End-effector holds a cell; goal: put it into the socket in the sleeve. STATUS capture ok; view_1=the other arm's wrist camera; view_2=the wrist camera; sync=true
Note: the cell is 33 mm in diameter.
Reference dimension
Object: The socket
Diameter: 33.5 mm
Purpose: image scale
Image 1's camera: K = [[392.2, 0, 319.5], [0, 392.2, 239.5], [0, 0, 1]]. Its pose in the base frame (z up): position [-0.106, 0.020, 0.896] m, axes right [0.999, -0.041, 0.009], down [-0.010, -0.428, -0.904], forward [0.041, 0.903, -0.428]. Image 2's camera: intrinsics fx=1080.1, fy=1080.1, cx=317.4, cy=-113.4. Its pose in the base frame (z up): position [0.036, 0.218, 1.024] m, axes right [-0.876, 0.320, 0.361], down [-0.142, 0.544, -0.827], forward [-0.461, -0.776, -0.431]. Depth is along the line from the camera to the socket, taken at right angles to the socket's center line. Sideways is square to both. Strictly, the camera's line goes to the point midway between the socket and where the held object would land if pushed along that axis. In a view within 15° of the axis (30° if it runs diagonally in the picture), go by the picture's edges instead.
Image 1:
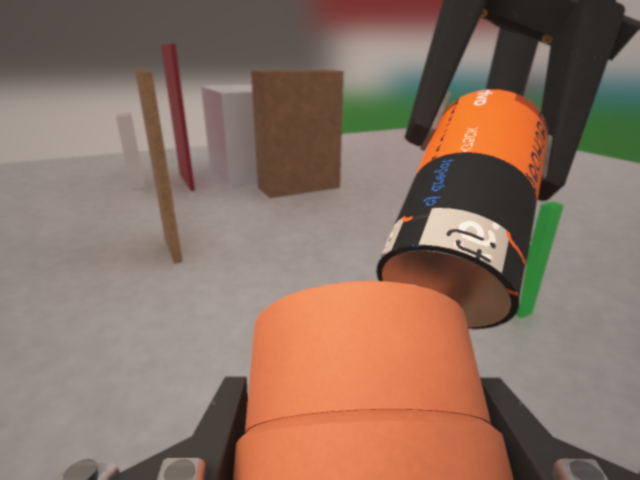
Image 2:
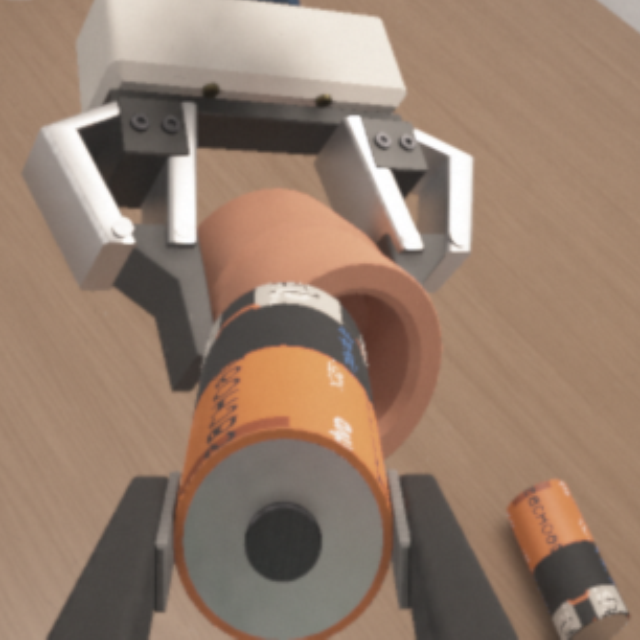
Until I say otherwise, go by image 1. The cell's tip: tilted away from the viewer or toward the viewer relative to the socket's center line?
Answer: toward
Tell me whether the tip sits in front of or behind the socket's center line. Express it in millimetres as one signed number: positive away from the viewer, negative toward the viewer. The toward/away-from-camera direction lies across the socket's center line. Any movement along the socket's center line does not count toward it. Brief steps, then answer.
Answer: Image 1: tip at (442,291), socket at (358,329)
Image 2: tip at (284,362), socket at (348,372)
Let g be the gap along the axis, d the offset away from image 1's camera, and s the offset to the right in image 1
s ≈ 20.7 mm
In image 1 it looks 7.7 mm out along the axis: 0.93 g - 0.37 d + 0.04 s = 7.7
In image 2 it looks 7.2 mm across the axis (down is positive): 0.91 d + 0.41 s = 7.2
Solving: g = 6.8 mm, d = -1.4 mm
Final answer: -1.4
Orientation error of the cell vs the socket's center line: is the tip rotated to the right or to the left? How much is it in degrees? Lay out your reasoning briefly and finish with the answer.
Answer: Tip at (442,291)
50 mm back along its center line: (482,158)
If it were straight, that would be at (411,146)
The difference has a component of 69.5 px to the right
At about 3.41 px/mm, that's 69.5 / 3.41 = 20.4 mm
Its back end leans asin(20.4 / 50) = 24° that way, so its tip points to the left
Final answer: left, 24°
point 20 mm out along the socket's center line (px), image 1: (353,258)
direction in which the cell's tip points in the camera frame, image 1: [-0.41, 0.74, -0.53]
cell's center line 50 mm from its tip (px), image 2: (283,498)
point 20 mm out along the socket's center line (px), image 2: (394,418)
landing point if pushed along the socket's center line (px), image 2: (271,347)
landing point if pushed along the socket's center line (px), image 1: (447,318)
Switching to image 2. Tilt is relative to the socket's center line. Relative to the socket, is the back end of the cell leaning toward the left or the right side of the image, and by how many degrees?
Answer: Toward the left side, 16 degrees
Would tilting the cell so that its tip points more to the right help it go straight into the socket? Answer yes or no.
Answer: no
